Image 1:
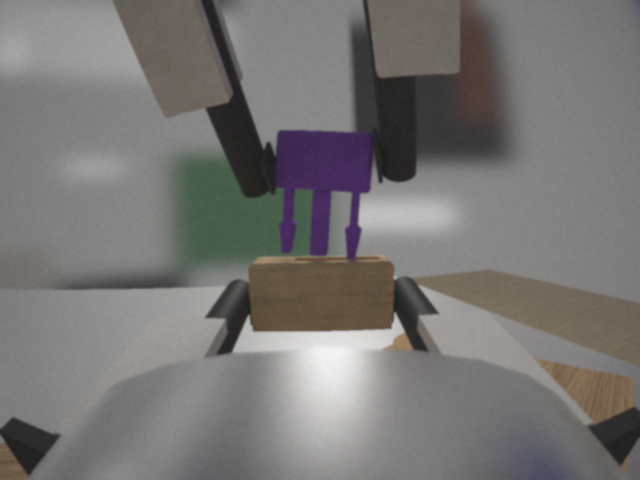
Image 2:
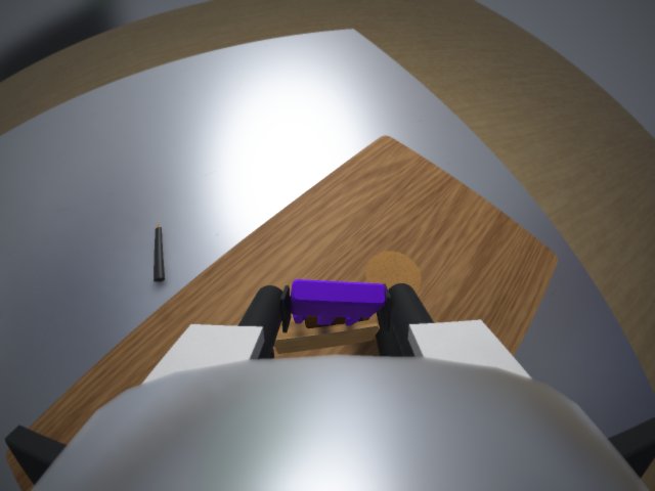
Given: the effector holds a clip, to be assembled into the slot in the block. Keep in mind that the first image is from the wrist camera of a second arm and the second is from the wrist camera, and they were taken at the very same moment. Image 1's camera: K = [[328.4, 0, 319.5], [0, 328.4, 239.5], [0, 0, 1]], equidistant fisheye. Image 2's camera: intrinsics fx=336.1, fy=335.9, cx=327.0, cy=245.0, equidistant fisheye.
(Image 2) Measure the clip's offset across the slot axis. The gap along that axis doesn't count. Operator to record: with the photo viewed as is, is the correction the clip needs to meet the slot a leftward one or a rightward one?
Rightward

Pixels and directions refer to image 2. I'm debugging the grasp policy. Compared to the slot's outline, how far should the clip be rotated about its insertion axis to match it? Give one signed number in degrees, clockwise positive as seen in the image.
-9°

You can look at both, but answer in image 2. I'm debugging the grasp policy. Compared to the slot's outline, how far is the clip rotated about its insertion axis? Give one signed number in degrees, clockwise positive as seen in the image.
9°

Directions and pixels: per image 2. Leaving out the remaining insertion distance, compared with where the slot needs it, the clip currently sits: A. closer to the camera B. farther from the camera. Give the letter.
A

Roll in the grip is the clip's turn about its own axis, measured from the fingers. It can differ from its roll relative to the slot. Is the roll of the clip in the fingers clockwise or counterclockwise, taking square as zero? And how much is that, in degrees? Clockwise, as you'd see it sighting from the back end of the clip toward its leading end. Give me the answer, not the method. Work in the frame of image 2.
Clockwise, 1°

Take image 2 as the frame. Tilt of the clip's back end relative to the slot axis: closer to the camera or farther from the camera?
Closer

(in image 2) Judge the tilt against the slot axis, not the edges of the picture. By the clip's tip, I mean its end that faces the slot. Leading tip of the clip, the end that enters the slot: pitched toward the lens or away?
Away

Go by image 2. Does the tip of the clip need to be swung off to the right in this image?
Yes.

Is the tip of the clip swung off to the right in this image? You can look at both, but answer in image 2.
No.

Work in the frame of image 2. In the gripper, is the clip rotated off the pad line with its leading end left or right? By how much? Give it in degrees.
Left, 10°
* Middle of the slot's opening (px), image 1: [337, 258]
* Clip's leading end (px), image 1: [318, 254]
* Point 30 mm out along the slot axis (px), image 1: [336, 178]
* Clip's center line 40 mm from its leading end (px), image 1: [324, 146]
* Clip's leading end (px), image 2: [323, 319]
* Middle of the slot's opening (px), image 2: [337, 317]
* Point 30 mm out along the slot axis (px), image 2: [343, 295]
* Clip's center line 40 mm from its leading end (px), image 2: [337, 296]
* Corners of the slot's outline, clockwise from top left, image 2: [303, 315], [367, 306], [370, 319], [305, 329]
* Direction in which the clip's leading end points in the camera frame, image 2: [-0.14, 0.42, 0.90]
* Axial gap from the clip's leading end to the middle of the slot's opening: 0.18 cm
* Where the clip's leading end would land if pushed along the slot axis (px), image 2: [323, 320]
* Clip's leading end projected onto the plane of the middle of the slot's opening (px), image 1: [318, 259]
